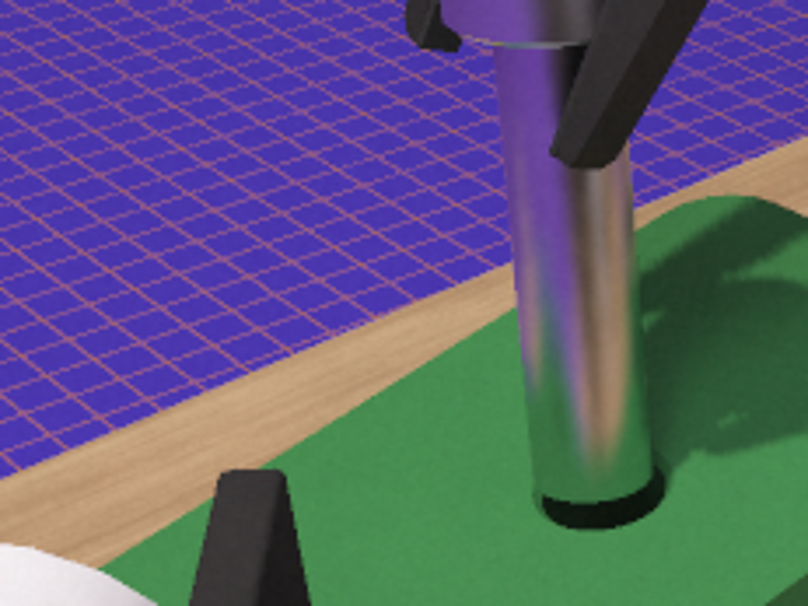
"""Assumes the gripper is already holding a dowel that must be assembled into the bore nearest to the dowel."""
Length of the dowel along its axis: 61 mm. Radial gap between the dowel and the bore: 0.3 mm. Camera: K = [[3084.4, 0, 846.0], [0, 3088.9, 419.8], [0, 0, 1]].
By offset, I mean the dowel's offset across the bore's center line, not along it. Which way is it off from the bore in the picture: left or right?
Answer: Left
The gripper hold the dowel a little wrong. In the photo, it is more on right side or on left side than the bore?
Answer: Left side
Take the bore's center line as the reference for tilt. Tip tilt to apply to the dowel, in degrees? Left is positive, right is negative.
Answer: -5.3°
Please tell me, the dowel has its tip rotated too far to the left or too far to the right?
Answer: Too far to the left.
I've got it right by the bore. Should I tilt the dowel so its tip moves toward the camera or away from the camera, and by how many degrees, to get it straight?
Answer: Tip away from the camera, 10.5°
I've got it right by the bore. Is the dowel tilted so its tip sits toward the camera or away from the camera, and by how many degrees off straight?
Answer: Tip toward the camera, 10.5°
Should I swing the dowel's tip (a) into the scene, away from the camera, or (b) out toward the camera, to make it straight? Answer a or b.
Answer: a
